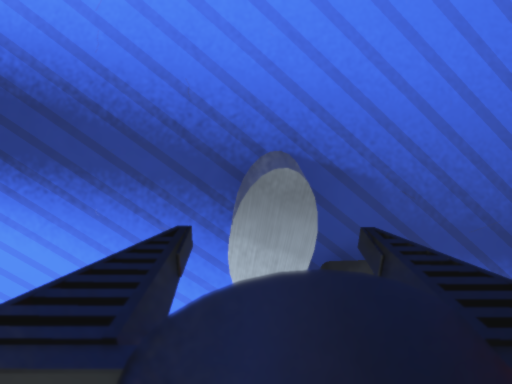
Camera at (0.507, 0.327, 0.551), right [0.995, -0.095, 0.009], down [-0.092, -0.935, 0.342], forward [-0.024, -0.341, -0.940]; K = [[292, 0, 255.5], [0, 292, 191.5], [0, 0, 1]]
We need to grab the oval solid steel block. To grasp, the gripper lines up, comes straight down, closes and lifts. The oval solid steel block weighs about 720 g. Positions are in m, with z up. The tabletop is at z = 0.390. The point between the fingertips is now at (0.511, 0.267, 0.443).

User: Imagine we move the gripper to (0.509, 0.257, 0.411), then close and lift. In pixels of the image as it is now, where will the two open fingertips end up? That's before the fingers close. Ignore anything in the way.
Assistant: (205, 225) and (335, 226)

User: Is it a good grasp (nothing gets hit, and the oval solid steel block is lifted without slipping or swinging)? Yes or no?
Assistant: Yes
